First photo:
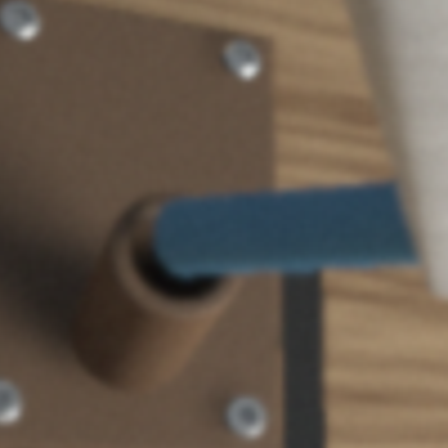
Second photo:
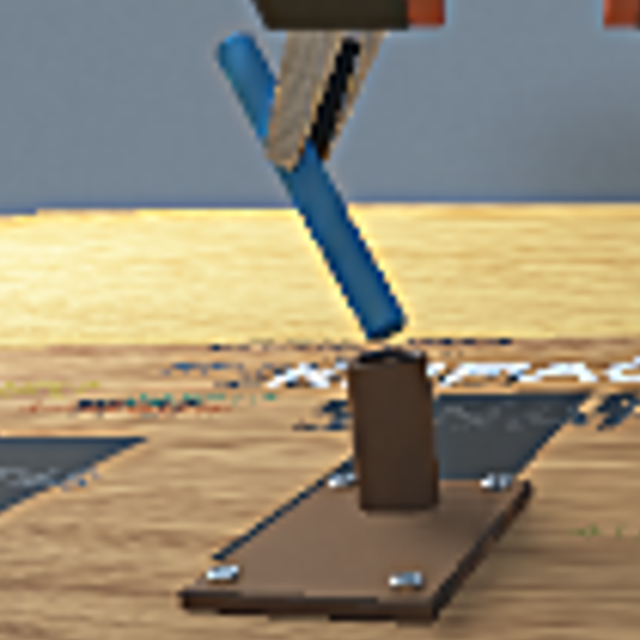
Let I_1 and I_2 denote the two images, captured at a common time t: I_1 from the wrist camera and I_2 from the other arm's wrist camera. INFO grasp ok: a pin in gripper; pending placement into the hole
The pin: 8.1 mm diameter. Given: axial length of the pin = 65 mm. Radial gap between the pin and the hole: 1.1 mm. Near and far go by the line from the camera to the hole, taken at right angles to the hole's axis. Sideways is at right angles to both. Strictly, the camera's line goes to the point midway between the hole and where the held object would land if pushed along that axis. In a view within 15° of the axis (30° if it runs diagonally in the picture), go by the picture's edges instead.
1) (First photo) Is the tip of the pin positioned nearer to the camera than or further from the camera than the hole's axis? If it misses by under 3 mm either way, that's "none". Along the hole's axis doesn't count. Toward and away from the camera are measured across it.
none
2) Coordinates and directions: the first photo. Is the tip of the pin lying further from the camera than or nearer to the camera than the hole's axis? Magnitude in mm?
0.4 mm nearer
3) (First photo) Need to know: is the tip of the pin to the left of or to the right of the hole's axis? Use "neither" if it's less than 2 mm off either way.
neither
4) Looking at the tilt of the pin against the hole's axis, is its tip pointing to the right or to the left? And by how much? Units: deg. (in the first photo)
35° left
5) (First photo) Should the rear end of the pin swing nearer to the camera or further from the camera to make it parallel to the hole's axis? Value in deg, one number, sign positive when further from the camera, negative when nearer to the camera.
0
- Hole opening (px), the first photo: [178, 252]
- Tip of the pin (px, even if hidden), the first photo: [177, 236]
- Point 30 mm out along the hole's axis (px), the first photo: [253, 120]
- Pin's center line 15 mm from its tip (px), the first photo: [281, 230]
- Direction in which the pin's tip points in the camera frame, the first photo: [-0.82, -0.01, 0.58]
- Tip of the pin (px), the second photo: [390, 333]
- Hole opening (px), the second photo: [386, 355]
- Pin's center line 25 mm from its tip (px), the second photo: [325, 215]
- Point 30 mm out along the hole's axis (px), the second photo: [373, 184]
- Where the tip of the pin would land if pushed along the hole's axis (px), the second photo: [391, 355]
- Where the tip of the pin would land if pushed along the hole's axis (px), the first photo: [169, 251]
